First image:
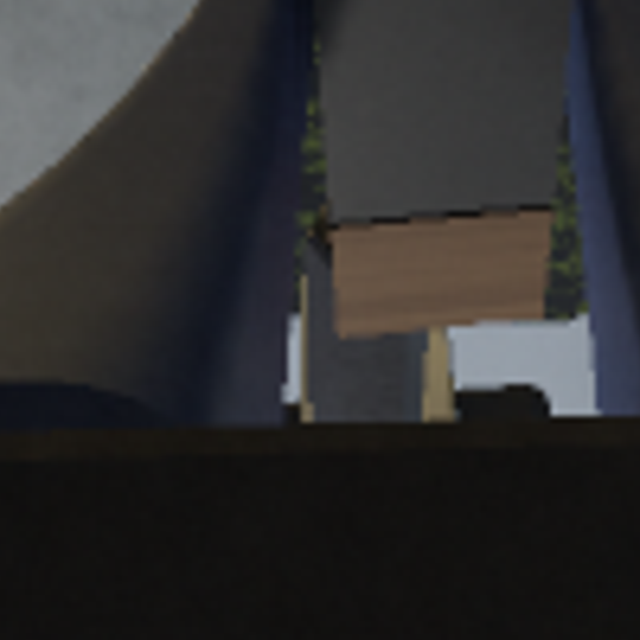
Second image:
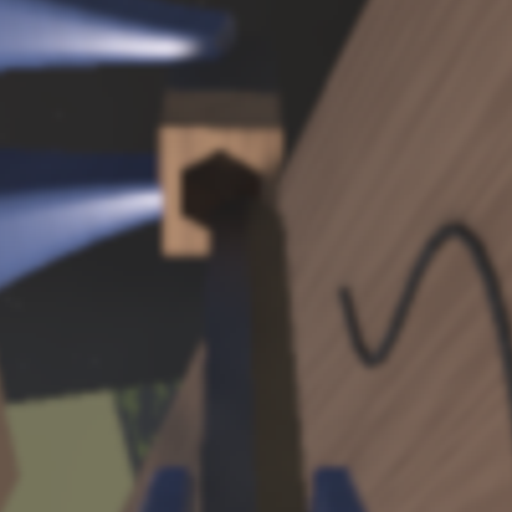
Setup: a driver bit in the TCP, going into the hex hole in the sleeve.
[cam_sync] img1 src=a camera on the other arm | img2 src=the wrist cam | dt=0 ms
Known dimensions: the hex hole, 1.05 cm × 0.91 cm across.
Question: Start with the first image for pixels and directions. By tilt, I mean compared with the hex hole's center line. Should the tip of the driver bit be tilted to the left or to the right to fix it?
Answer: The tip should be tilted to the left.
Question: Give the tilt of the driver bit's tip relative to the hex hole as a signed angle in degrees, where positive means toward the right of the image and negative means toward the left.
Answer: +2.2°
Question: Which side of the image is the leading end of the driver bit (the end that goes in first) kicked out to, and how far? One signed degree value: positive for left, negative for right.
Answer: -2.2°
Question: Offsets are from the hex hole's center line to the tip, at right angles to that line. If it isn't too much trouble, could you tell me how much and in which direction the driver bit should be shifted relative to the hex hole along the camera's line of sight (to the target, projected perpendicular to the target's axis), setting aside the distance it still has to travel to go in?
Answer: 2.5 mm toward the camera
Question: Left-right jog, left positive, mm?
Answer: -4.4 mm
